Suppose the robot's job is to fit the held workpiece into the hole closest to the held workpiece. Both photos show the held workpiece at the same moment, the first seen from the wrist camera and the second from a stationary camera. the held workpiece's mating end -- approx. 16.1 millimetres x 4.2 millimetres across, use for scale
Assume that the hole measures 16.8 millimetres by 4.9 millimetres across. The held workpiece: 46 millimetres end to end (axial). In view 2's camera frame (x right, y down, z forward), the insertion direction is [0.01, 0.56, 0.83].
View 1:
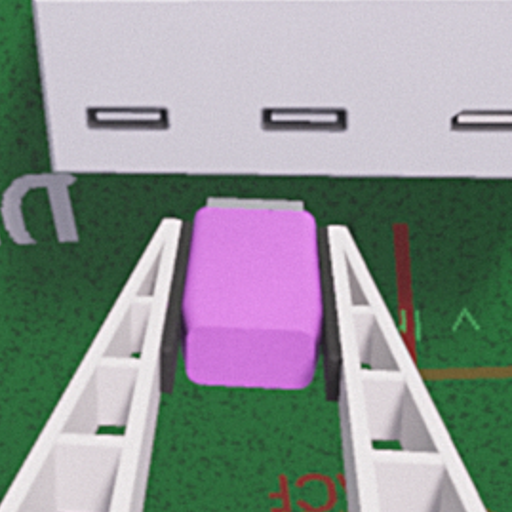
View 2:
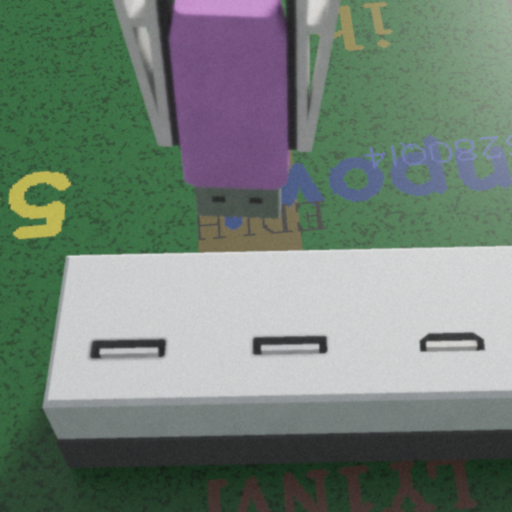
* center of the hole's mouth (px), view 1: (304, 119)
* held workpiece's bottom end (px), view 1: (254, 210)
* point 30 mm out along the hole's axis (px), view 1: (301, 200)
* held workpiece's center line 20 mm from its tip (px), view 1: (252, 265)
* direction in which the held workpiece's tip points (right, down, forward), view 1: [0.08, -0.32, 0.94]
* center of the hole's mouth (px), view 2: (289, 345)
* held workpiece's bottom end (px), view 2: (239, 210)
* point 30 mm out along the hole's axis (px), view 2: (282, 264)
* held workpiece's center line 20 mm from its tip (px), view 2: (234, 128)
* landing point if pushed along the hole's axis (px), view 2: (255, 327)
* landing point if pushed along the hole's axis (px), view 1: (265, 97)
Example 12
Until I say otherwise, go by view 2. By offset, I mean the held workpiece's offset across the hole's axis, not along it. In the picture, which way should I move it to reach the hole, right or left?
right
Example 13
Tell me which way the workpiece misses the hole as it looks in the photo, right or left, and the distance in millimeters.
Left, 7.1 millimeters
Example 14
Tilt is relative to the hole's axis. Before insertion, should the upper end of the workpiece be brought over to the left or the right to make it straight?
left
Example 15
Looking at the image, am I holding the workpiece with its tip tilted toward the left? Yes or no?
Yes
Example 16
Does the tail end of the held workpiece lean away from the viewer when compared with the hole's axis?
yes
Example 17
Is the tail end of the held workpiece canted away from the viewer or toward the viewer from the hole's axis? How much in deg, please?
8 degrees away
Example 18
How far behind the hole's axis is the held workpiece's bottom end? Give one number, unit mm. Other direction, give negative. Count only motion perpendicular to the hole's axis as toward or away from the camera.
5.8
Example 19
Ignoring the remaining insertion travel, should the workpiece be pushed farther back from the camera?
No.
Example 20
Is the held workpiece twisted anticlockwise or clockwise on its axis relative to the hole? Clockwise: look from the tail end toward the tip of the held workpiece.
clockwise
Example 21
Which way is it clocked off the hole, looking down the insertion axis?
Clockwise
